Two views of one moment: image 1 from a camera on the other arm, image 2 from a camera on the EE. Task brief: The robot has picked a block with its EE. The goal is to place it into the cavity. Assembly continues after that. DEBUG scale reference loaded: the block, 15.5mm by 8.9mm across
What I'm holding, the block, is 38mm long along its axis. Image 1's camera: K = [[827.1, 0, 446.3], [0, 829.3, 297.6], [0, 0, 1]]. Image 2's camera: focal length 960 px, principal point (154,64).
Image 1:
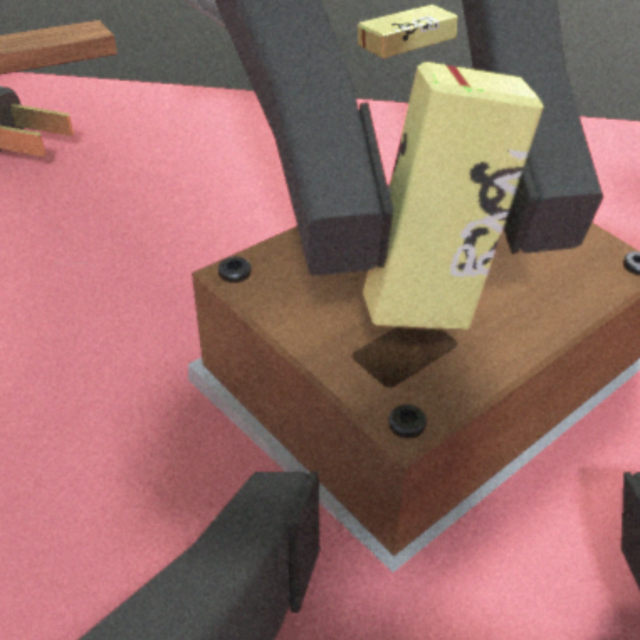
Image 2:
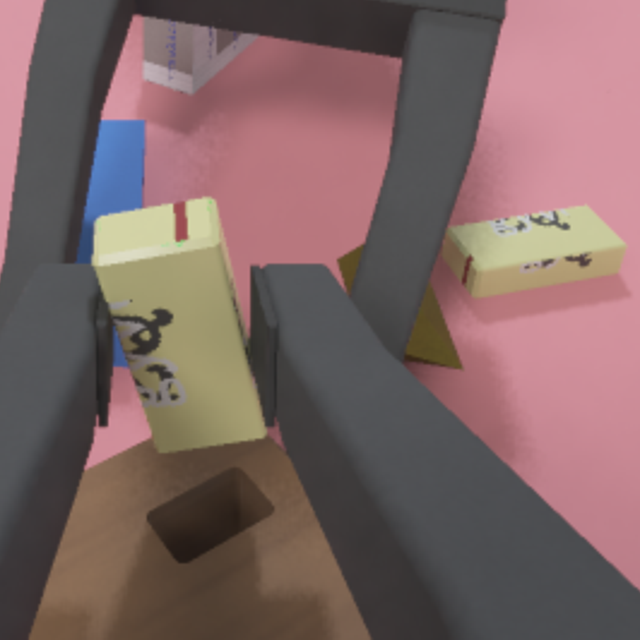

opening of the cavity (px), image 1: (405,349)
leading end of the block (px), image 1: (415,314)
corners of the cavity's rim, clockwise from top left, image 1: (348,355), (420,312), (461,344), (389,390)
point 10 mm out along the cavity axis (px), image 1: (410,305)
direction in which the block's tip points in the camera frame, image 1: [-0.25, 0.82, 0.52]
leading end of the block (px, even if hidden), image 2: (210,422)
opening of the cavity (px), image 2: (210,512)
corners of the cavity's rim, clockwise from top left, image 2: (142,514), (237,463), (278,510), (180,567)
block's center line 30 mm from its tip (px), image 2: (166,270)
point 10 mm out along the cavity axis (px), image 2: (209,462)
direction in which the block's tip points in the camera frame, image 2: [0.22, 0.83, 0.51]
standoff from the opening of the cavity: 12.5 mm
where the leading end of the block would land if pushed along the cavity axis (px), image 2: (212,485)
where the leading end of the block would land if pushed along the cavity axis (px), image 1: (408,370)

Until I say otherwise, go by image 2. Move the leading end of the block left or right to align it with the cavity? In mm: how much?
left, 0.4 mm

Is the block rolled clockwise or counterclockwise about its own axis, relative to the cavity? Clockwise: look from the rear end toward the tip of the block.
clockwise

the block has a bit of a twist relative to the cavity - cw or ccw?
cw

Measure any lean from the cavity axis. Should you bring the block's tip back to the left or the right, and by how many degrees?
The left, 10°

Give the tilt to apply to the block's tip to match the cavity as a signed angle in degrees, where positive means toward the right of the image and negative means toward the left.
-10°

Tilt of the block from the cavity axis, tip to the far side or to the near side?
far side

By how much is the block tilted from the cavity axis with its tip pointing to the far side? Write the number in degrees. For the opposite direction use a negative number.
+7

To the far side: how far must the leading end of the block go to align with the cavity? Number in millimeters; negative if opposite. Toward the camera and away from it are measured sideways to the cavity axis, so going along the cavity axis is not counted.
-4.7

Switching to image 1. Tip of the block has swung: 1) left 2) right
1

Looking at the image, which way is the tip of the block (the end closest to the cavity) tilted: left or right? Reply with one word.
left

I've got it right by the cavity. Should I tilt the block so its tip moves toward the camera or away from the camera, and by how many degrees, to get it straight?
Tip away from the camera, 9°

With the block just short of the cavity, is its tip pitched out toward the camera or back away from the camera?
Out toward the camera
